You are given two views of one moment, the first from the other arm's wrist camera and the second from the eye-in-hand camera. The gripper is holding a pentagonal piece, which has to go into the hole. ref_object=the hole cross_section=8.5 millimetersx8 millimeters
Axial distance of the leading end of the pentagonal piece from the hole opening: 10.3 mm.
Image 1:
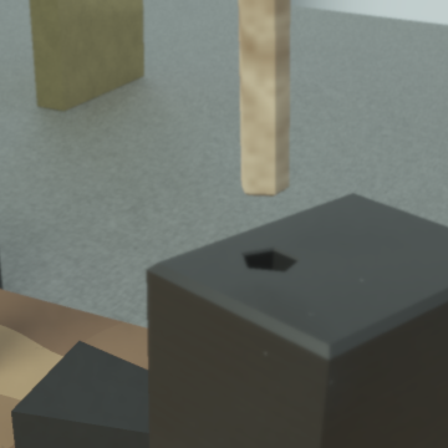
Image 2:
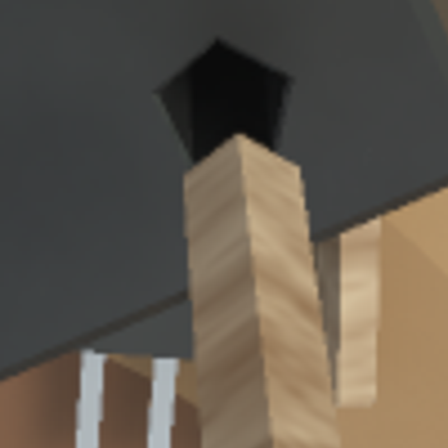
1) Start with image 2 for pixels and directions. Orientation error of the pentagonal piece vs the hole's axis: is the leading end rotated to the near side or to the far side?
Near side

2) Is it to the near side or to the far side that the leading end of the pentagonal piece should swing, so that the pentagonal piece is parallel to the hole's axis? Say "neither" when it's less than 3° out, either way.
Far side

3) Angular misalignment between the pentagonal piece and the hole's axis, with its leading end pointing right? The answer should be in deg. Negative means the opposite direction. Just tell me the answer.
-1

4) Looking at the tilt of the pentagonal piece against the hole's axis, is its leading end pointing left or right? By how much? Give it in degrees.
1° left

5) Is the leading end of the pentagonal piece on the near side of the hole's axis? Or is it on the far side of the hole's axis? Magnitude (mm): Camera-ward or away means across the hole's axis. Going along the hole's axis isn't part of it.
2 mm to the far side

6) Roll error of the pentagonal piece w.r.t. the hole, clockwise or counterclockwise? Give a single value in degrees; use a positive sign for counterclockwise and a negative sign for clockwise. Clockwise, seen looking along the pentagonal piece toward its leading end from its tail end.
-3

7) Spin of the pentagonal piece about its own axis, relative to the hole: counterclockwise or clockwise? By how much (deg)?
3° clockwise
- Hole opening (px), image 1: (269, 259)
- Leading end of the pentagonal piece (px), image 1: (263, 191)
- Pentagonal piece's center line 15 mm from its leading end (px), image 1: (263, 85)
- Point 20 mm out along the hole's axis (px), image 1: (277, 128)
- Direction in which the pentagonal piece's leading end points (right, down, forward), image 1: [0.03, 0.86, 0.50]
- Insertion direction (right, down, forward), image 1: [-0.02, 0.82, 0.57]
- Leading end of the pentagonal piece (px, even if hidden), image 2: (241, 186)
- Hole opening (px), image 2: (225, 107)
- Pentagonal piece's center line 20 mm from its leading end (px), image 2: (258, 335)
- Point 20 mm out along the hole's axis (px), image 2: (230, 214)
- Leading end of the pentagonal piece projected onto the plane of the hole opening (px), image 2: (238, 132)
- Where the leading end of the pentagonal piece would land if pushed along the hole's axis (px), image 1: (260, 255)

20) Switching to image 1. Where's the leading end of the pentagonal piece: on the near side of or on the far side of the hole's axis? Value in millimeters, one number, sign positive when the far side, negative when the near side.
1

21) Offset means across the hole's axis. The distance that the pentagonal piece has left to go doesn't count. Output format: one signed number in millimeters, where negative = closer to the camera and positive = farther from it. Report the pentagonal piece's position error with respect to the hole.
1

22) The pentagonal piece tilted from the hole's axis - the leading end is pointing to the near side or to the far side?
Near side
